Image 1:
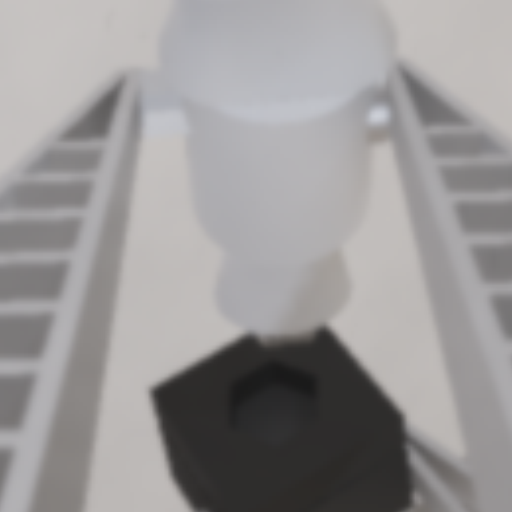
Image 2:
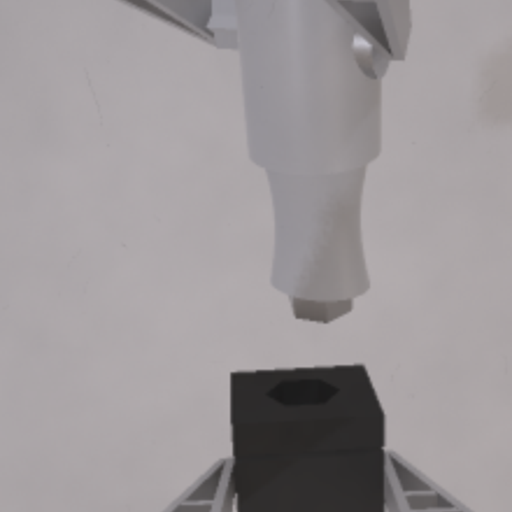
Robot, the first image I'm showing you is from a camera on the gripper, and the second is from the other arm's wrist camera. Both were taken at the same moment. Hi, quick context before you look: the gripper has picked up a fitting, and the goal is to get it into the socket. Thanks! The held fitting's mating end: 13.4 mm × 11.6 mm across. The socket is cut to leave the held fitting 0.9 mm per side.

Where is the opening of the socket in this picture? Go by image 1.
[273, 401]
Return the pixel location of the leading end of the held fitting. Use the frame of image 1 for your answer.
[283, 307]
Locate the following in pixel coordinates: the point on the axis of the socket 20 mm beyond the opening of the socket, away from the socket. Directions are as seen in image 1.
[257, 312]
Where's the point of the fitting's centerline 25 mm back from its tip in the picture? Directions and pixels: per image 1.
[281, 217]
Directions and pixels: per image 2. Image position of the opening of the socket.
[302, 392]
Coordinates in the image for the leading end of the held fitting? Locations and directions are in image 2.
[320, 306]
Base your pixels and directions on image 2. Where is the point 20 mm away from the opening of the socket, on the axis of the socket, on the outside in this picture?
[299, 298]
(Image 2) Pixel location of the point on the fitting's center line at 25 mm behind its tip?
[315, 189]
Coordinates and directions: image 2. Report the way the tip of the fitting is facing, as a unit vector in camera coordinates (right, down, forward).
[0.05, 0.82, 0.57]
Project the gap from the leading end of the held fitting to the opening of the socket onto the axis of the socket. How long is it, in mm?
18.2 mm
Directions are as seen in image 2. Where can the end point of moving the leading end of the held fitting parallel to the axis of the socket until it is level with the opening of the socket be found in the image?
[322, 391]
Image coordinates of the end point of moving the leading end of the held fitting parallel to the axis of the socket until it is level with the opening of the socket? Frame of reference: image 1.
[297, 388]
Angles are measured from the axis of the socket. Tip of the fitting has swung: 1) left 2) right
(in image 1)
1
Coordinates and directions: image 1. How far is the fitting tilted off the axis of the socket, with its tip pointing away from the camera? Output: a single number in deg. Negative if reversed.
14.1
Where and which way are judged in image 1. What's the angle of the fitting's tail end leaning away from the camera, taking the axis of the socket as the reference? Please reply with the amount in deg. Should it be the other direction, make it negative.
-14.1
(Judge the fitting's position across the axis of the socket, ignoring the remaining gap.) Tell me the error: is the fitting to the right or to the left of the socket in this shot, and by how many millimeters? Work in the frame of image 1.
To the right, 3.9 millimeters
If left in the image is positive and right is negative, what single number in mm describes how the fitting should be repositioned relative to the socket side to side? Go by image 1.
+3.9 mm
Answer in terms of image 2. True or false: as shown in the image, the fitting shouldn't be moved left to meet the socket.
False
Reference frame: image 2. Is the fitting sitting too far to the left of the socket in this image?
No
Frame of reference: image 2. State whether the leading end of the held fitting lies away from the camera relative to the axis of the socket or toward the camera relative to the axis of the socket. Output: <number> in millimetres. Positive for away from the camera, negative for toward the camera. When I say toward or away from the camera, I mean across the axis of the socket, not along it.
0.2
